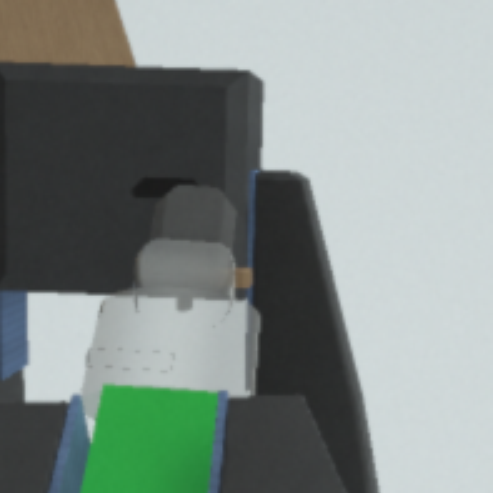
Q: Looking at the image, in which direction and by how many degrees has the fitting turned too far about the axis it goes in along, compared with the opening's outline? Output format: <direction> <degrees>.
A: clockwise 4
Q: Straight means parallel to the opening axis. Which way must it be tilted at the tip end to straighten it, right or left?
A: right
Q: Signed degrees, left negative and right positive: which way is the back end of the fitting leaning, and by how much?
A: +3°
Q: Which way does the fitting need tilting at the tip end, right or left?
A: Right
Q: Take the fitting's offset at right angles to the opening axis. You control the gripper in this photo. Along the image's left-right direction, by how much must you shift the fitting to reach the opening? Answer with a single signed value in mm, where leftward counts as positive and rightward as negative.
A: +7.8 mm
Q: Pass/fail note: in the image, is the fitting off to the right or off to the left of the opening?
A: Off to the right
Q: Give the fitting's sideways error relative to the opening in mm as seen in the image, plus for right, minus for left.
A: +7.8 mm
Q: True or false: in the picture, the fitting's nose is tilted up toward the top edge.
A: True
